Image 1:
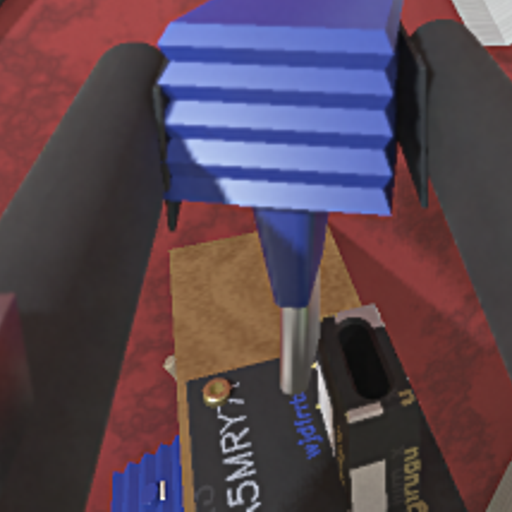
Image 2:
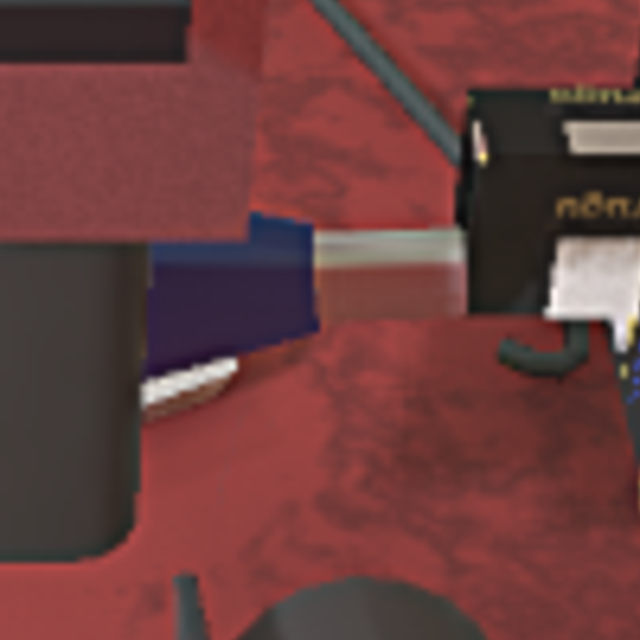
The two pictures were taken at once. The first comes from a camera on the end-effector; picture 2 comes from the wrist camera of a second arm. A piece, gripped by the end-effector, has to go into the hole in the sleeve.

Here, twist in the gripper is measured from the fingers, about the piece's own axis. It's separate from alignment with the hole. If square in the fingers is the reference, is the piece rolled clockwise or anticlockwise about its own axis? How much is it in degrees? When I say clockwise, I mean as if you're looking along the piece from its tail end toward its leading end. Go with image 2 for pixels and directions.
12.5° clockwise
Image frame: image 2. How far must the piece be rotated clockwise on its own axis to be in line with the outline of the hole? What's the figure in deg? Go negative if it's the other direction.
-22.7
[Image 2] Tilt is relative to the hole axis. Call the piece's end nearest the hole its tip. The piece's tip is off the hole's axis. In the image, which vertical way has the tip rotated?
Up
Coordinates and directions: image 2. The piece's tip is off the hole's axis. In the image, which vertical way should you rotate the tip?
Down
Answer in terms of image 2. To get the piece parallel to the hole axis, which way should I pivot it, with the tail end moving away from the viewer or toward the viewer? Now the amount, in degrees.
8.0° toward
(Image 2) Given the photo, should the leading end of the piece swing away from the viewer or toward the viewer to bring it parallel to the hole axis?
Away
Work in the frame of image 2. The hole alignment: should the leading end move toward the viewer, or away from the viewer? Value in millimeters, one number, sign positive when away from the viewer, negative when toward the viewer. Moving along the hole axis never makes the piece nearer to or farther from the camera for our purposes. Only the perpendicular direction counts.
7.6
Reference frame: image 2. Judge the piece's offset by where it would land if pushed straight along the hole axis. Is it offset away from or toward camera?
Toward
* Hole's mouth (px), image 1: (362, 355)
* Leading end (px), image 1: (300, 363)
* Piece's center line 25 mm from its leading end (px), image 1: (300, 212)
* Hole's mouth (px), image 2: (463, 203)
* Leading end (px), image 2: (464, 272)
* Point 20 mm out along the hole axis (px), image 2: (267, 204)
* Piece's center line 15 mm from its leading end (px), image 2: (313, 279)
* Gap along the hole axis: 1.1 mm
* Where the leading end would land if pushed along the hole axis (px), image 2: (476, 272)
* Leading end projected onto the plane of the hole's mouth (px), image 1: (300, 369)
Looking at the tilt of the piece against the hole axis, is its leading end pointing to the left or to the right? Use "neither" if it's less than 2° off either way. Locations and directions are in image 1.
Left
